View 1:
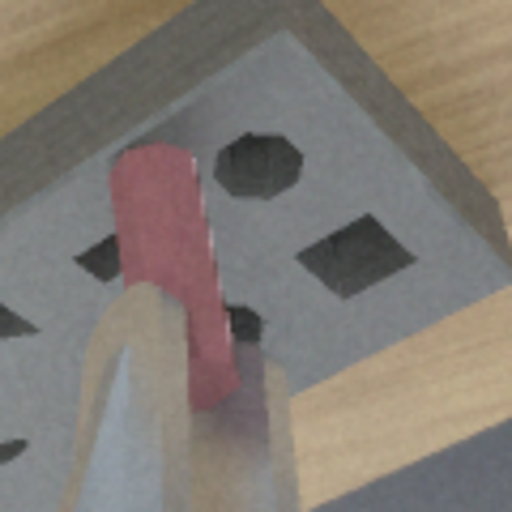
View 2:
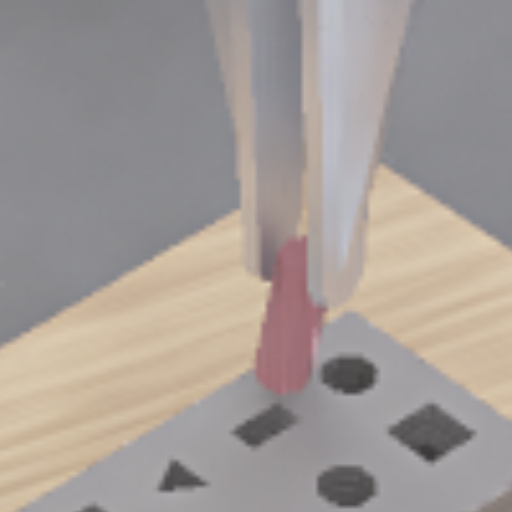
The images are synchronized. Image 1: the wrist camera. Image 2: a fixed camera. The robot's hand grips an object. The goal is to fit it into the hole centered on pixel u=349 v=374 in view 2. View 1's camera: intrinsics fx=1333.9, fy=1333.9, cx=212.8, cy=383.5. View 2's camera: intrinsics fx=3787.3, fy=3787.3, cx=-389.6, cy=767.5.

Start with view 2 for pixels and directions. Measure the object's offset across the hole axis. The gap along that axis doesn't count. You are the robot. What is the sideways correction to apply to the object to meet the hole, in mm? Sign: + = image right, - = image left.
+11.7 mm

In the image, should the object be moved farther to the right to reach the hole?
Yes

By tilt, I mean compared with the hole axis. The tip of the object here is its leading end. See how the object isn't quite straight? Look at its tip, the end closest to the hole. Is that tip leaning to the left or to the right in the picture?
Left

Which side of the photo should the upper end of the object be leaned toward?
The left.

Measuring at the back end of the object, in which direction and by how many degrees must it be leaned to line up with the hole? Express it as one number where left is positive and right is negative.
+6°

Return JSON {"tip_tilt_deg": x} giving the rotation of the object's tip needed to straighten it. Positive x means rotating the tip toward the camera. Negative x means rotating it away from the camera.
{"tip_tilt_deg": 4}

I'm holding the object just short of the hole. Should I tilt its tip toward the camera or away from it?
Toward the camera.
